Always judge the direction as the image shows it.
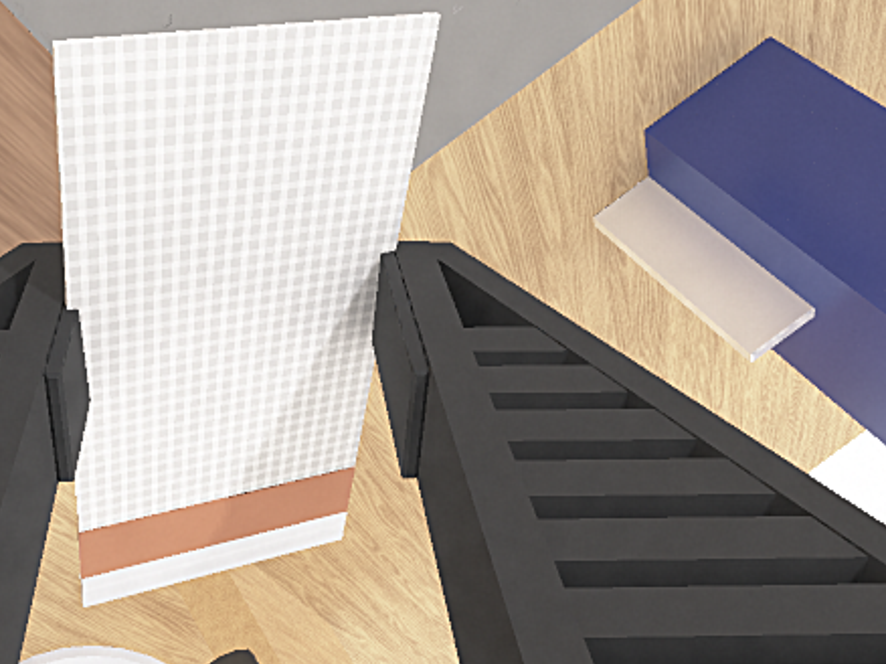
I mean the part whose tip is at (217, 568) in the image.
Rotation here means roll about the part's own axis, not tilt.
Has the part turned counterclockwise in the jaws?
yes
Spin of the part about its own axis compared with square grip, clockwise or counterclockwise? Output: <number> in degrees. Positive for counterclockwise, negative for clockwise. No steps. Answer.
20
